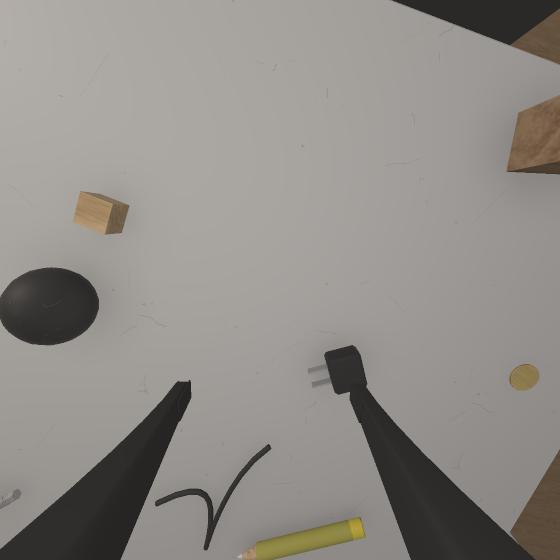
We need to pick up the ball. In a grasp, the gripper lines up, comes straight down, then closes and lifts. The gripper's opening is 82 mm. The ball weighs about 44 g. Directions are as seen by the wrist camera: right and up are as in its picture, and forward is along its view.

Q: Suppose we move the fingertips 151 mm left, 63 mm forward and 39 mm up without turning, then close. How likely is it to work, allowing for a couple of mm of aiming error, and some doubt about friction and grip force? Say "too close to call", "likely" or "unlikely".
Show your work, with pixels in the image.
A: Open fingertips: [15, 302] and [127, 304]
Their height above the table: 8 mm
Way in: clear.
The fingers overlap it by 44 mm from their tips.
Width at the pads: 51 mm
Once gripped, the pads press on it about 5° from head-on.
Weight: about 44 g
Center of mass: [53, 305], 4 mm horizontally from the middle of where it's gripped
The pads can hold that.
Answer: likely
